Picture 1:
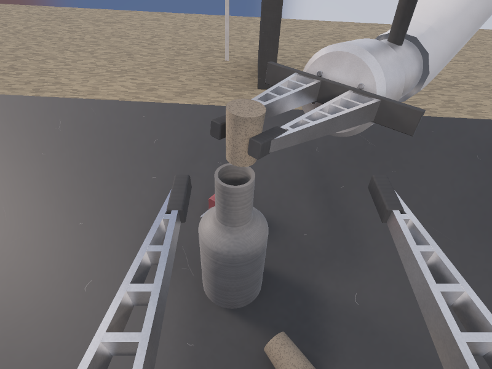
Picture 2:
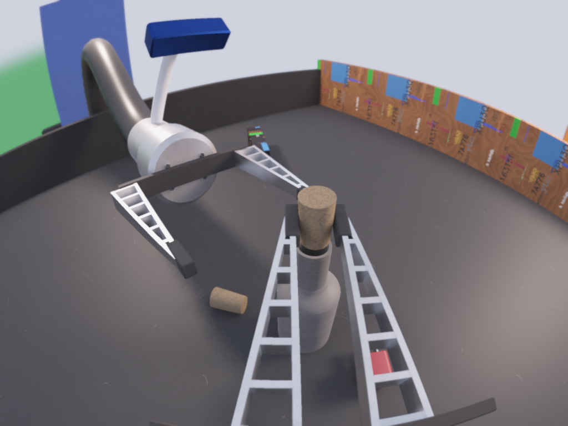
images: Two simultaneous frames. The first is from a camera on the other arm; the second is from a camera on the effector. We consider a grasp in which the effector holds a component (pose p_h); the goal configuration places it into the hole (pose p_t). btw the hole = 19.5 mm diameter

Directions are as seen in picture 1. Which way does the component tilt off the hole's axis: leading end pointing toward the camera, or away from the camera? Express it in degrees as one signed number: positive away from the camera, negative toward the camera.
0
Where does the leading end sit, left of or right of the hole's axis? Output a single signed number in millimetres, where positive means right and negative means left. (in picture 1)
3
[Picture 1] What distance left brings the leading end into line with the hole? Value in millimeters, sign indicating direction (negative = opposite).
3
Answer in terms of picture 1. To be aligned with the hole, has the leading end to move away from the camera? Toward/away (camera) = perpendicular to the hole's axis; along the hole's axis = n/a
no
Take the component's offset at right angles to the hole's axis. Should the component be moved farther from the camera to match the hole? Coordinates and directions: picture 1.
No
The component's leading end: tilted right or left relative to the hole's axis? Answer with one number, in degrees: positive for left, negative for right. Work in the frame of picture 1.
3
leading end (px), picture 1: (241, 157)
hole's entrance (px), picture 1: (234, 174)
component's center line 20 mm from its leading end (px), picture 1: (244, 126)
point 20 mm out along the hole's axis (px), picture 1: (235, 145)
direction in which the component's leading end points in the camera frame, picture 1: [-0.09, 0.76, 0.64]
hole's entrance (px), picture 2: (313, 245)
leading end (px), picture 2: (315, 239)
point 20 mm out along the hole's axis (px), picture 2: (316, 219)
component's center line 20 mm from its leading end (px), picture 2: (316, 212)
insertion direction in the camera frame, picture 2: [0.00, 0.79, 0.61]
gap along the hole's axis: 9 mm
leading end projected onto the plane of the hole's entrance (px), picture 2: (313, 250)
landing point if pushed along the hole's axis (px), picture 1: (240, 170)
